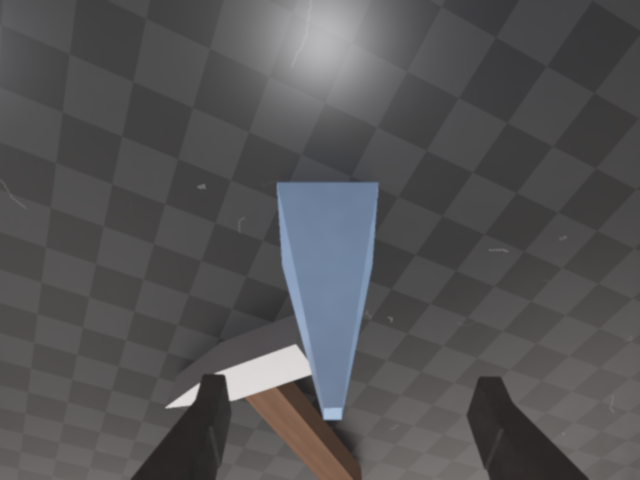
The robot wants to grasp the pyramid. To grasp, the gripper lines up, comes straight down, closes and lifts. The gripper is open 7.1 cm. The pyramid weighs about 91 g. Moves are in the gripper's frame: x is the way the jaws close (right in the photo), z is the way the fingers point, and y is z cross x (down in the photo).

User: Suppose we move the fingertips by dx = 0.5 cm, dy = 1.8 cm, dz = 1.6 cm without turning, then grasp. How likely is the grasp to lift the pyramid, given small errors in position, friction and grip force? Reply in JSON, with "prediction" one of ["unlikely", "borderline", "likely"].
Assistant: {"prediction": "borderline"}
